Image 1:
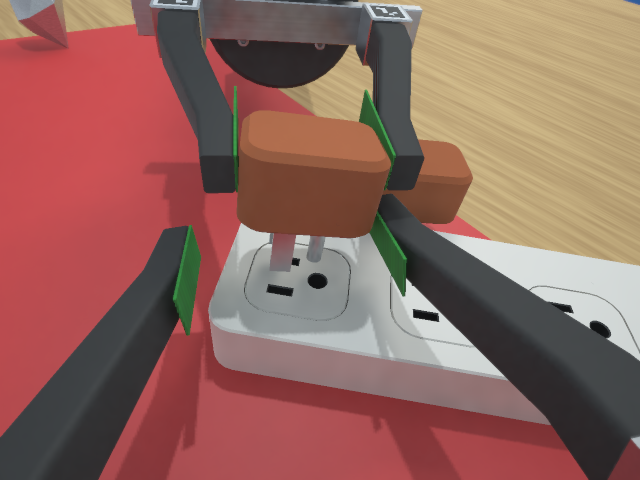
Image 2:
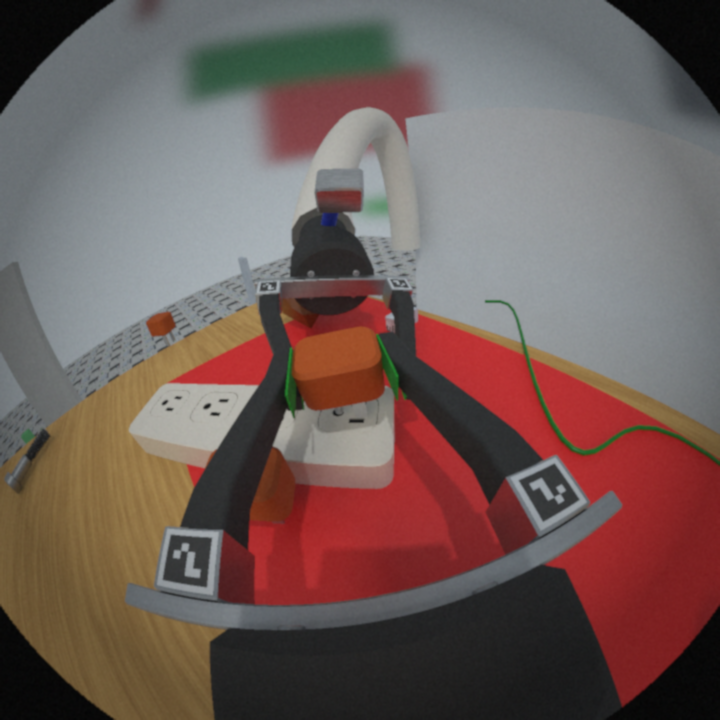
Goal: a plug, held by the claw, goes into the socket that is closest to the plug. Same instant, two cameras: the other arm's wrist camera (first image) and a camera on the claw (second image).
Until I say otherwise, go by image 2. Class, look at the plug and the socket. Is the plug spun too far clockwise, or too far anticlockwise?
anticlockwise
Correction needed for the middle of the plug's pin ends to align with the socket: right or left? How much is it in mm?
Left, 1.5 mm
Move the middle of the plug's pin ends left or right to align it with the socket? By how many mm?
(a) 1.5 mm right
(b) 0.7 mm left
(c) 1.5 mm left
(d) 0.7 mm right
c
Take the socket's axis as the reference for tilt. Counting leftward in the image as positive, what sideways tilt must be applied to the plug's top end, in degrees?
-4°
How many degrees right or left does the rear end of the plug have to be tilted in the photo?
4° right.
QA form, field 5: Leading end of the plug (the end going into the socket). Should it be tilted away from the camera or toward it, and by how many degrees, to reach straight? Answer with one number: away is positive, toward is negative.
-7°
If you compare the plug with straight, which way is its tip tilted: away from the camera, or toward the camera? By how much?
Away from the camera, 7 degrees
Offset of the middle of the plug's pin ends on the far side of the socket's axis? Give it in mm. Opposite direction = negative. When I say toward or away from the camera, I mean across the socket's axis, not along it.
-3.6
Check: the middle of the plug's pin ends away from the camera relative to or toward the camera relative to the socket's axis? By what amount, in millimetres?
Toward, 3.6 mm
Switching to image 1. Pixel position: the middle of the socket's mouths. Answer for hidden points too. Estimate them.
(299, 277)
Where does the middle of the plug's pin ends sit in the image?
(295, 257)
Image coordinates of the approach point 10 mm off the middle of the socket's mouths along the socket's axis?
(302, 256)
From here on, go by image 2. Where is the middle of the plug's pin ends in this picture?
(350, 409)
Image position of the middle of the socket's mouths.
(348, 412)
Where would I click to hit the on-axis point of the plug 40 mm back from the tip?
(334, 351)
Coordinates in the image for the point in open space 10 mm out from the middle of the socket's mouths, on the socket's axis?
(346, 399)
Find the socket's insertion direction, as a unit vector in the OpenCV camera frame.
[0.10, 0.82, 0.57]
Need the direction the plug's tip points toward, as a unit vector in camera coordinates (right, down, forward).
[0.15, 0.73, 0.66]
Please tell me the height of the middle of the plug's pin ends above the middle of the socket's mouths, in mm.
5.5 mm
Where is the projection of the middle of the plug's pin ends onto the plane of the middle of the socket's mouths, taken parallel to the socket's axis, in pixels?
(352, 416)
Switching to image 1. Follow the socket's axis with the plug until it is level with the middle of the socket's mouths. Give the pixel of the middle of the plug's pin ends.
(293, 269)
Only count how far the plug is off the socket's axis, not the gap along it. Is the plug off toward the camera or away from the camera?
away from the camera
